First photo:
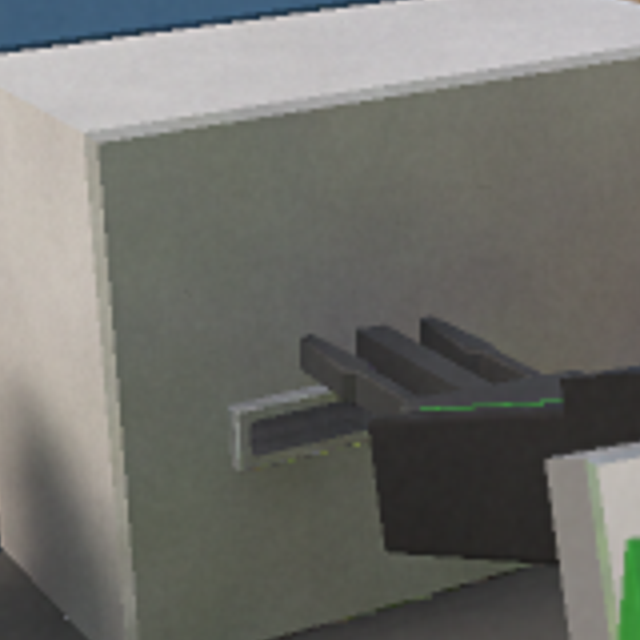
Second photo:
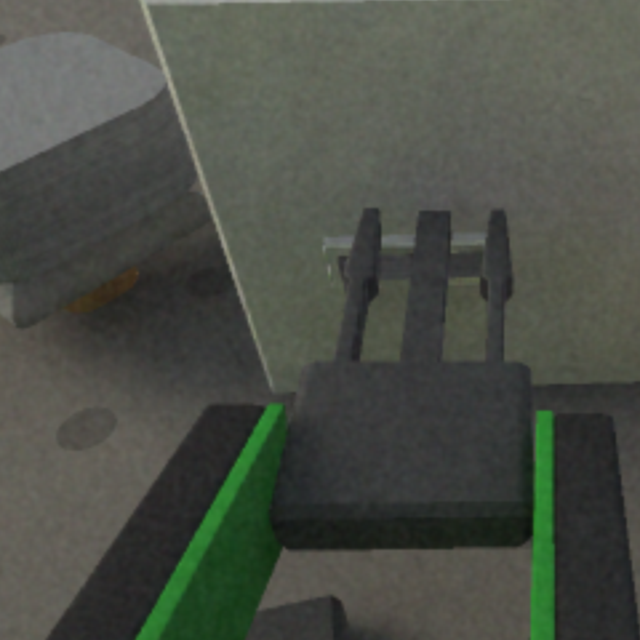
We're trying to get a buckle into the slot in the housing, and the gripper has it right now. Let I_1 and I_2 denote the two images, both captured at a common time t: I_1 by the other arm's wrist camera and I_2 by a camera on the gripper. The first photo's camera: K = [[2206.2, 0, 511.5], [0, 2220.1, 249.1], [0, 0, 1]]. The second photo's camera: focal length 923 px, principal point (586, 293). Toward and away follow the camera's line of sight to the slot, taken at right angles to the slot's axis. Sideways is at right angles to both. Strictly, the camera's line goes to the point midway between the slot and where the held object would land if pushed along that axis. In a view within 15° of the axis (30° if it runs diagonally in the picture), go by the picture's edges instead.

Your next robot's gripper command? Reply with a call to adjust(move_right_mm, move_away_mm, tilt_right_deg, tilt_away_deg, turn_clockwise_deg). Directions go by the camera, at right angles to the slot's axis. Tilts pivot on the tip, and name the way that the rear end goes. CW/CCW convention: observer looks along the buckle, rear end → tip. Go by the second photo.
adjust(-2.1, 10.9, -1, 0, -4)
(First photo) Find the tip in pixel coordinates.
(368, 342)
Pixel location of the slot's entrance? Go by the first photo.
(328, 421)
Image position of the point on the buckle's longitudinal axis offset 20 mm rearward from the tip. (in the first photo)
(452, 390)
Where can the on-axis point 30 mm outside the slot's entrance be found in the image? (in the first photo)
(449, 502)
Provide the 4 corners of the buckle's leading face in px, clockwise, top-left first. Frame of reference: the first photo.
(300, 336), (434, 315), (433, 348), (299, 370)
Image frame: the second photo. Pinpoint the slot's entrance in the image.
(413, 266)
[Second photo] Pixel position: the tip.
(435, 221)
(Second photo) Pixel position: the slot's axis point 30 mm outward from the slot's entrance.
(388, 431)
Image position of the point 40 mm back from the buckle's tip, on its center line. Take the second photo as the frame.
(410, 466)
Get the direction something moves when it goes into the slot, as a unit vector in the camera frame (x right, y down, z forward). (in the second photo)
[-0.04, -0.67, 0.74]
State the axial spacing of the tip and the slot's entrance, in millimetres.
3 mm
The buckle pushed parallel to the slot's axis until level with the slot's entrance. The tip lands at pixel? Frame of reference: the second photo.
(437, 208)
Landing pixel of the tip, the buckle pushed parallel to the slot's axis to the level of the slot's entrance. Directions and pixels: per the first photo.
(357, 335)
